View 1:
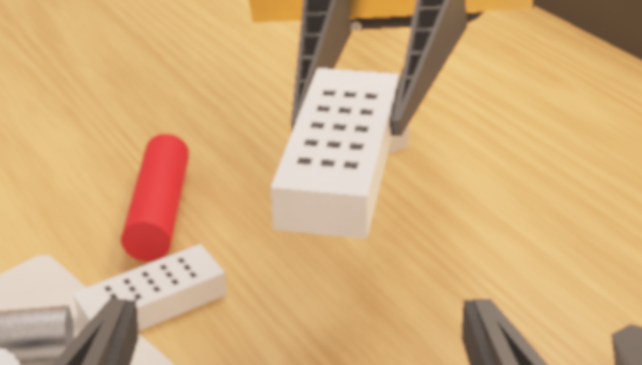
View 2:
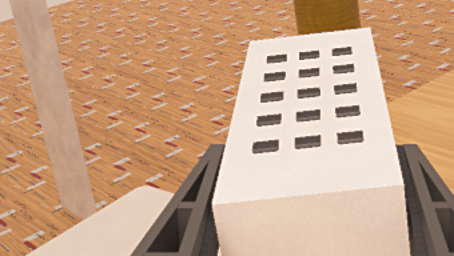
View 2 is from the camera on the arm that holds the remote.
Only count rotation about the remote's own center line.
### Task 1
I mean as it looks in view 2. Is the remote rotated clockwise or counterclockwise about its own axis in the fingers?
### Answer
Counterclockwise
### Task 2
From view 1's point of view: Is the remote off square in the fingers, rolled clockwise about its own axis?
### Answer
Yes
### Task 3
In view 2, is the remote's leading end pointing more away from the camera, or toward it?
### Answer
Away
